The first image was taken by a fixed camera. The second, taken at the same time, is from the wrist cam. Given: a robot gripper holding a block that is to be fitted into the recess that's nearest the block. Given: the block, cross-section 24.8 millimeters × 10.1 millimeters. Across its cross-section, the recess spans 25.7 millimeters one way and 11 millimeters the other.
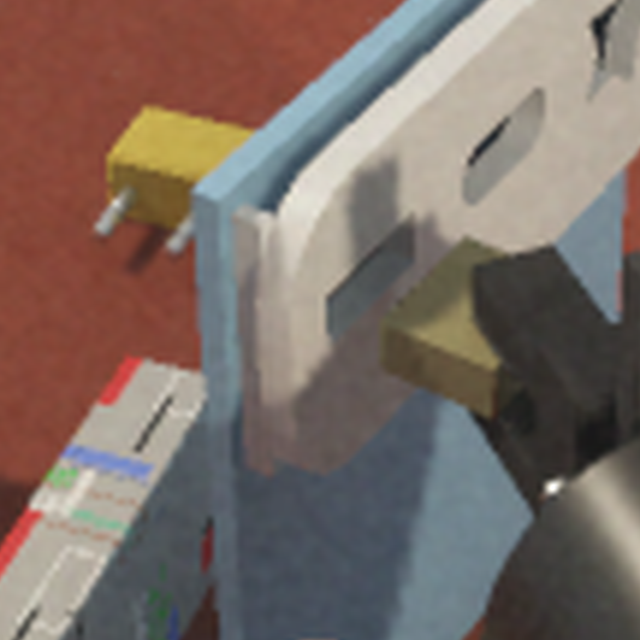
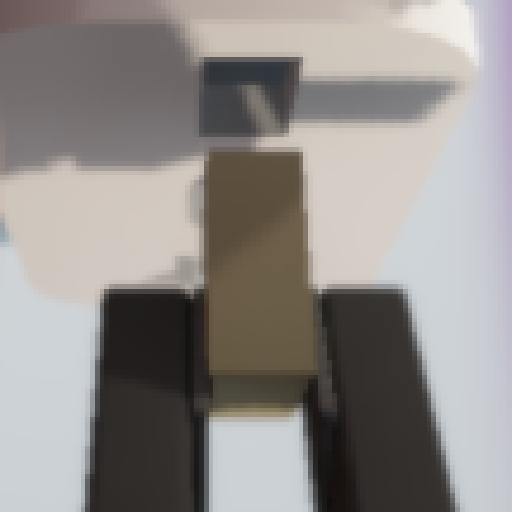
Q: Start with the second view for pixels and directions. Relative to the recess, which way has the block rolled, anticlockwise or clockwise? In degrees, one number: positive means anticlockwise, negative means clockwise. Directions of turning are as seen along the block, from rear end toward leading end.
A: 0.0

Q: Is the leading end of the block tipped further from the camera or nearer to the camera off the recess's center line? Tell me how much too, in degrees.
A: 0.0°

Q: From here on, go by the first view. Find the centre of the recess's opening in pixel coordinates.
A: [372, 279]

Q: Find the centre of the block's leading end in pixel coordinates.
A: [421, 301]

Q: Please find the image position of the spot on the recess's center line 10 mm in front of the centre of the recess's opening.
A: [425, 300]

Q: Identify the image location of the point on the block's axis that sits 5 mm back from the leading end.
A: [448, 312]

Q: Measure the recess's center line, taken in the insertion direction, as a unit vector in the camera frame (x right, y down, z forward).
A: [-0.84, -0.29, 0.45]

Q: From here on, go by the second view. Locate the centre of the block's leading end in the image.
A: [248, 183]

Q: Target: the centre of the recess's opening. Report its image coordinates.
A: [247, 100]

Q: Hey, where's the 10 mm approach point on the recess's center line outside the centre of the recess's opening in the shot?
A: [250, 188]

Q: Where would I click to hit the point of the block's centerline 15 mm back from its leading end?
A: [253, 331]

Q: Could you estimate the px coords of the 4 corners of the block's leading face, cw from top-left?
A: [210, 148], [297, 148], [281, 213], [206, 213]

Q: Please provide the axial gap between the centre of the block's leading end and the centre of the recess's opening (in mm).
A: 9.5 mm

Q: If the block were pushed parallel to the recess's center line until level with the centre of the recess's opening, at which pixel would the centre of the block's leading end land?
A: [246, 99]

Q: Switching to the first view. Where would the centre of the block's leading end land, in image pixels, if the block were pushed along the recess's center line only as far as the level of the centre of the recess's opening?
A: [371, 280]
